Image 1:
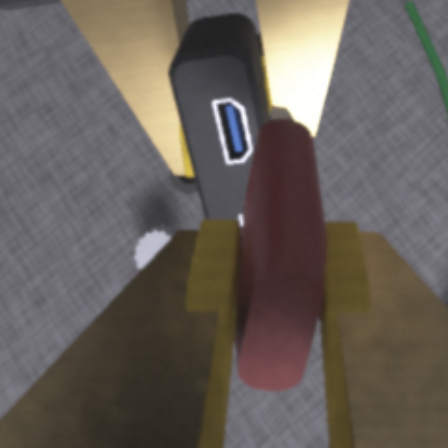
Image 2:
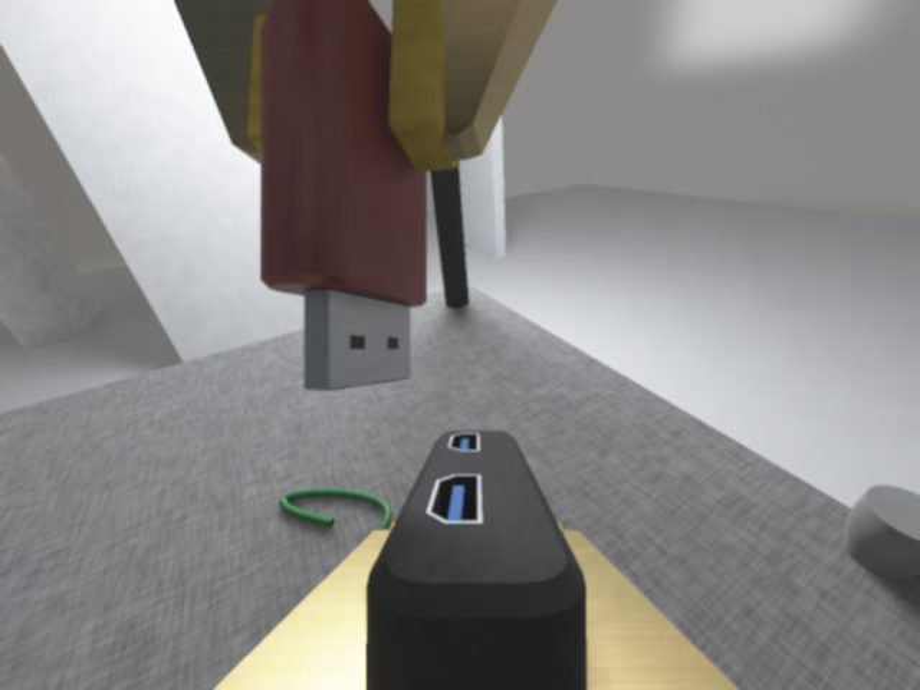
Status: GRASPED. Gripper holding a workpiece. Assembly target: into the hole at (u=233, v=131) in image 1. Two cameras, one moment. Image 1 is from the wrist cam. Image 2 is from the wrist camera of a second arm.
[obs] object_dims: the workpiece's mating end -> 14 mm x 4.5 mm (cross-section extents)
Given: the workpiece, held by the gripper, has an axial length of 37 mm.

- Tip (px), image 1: x=277, y=140
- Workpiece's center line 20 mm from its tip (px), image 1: x=278, y=221
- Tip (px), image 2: x=358, y=383
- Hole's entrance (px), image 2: x=456, y=495
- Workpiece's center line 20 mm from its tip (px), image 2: x=358, y=194
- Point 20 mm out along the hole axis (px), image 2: x=457, y=327
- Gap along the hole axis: 13.6 mm
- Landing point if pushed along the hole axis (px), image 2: x=357, y=513
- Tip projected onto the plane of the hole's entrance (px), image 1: x=277, y=101

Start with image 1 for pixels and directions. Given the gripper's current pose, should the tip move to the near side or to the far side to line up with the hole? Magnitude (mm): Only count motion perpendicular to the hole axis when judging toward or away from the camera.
7.6 mm to the far side

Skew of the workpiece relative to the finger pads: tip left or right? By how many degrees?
1 deg left

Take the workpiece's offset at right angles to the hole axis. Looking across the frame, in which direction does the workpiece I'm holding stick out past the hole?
To the right.

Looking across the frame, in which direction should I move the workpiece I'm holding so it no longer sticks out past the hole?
To the left.

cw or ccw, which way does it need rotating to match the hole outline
ccw

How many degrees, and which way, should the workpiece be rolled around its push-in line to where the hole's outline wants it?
19° counterclockwise.

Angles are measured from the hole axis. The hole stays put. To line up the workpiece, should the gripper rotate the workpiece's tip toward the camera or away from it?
Rotate the tip 2° toward the camera.

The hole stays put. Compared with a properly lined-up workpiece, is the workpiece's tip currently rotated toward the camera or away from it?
The tip is rotated 2° away from the camera.
